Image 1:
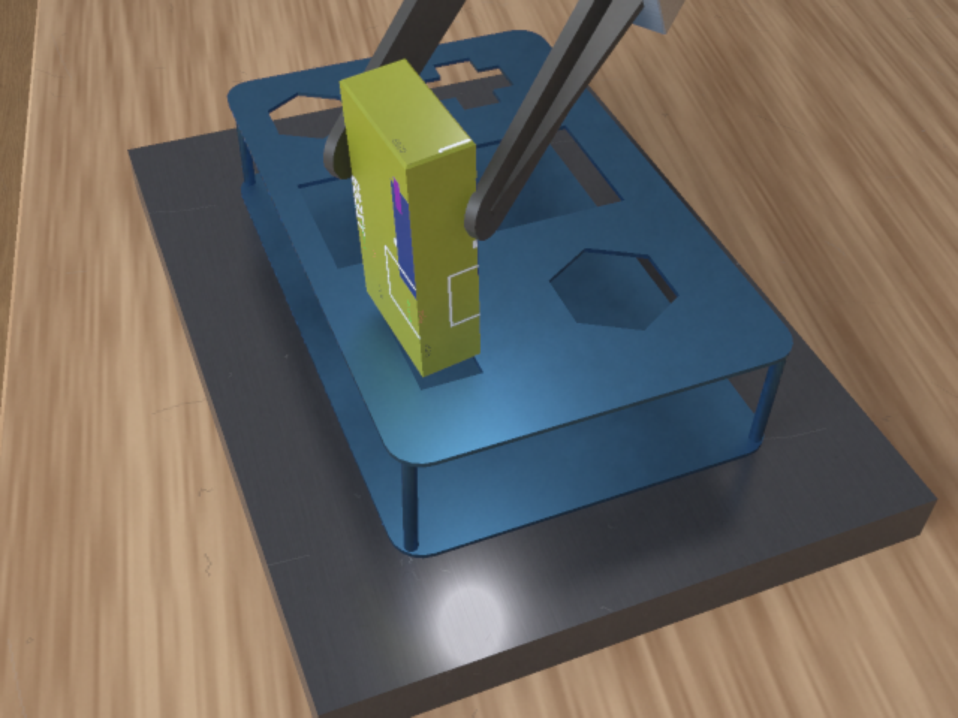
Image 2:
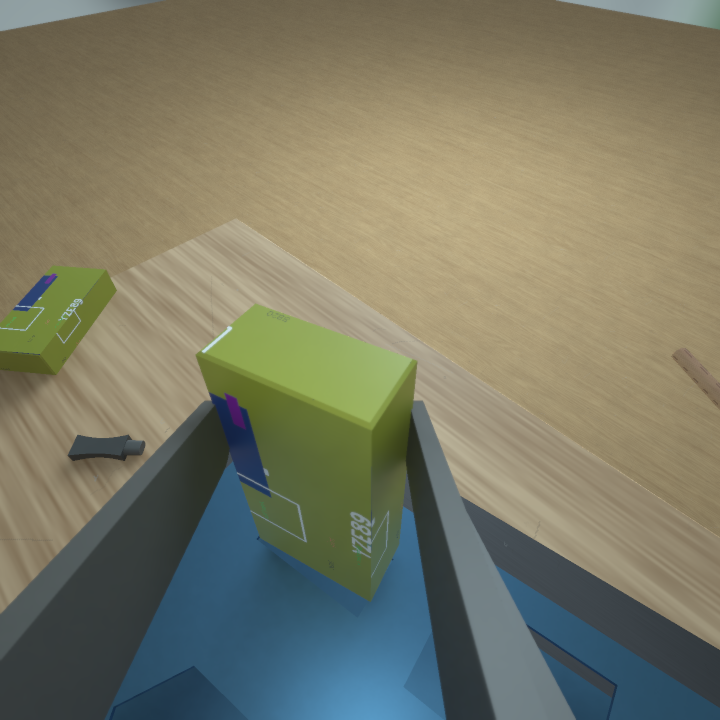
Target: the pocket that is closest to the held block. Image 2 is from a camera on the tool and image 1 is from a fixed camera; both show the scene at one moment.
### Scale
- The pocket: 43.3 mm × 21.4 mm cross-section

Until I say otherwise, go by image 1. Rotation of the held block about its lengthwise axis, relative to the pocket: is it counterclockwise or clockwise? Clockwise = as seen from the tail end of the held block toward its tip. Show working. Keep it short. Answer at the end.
Across its tip, its midline runs from (396, 333) to (448, 312)
Matched to the pocket, that would run from (395, 331) to (449, 314)
So it's rolled about 6° counterclockwise
So: counterclockwise

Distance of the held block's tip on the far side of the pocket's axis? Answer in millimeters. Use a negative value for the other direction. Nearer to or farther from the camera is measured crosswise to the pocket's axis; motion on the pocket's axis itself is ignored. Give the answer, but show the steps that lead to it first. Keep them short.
Image 1: tip at (422, 323), pocket at (428, 336)
Image 2: tip at (329, 542), pocket at (323, 549)
Let g be the gap along the axis, d the offset away from image 1's camera, and s the offset to the right in image 1
s ≈ -2.0 mm
In image 1 it looks 4.4 mm out along the axis: 0.71 g + 0.7 d = 4.4
In image 2 it looks 1.6 mm out along the axis: 0.33 g - 0.88 d - 0.35 s = 1.6
Solving: g = 5.3 mm, d = 0.9 mm
So: 0.9

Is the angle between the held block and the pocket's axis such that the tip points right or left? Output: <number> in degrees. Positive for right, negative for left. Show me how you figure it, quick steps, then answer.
Tip at (422, 323)
50 mm back along its center line: (413, 210)
If it were straight, that would be at (421, 201)
The difference has a component of 7.8 px left
At about 3.4 px/mm, that's 7.8 / 3.4 = 2.3 mm
Its tail end leans asin(2.3 / 50) = 3° that way, so its tip points right
So: 3

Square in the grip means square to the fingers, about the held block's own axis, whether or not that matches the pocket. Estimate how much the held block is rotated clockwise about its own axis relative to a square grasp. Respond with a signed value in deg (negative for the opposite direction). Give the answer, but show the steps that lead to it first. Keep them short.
Across its tip, its midline runs from (396, 333) to (448, 312)
Square in the fingers, that would run from (405, 341) to (438, 305)
So it's rolled about 29° clockwise
So: 29
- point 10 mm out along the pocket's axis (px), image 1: (428, 314)
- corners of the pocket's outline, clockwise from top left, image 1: (376, 302), (435, 287), (483, 372), (420, 390)
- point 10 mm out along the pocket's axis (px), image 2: (322, 538)
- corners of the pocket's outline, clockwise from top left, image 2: (295, 491), (393, 559), (357, 617), (256, 539)
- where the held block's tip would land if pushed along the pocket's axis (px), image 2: (330, 547)
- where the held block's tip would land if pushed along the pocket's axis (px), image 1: (422, 334)

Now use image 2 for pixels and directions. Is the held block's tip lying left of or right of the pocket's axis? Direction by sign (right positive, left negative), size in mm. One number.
2.2

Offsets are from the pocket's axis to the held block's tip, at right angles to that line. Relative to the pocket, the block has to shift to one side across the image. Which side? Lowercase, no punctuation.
left
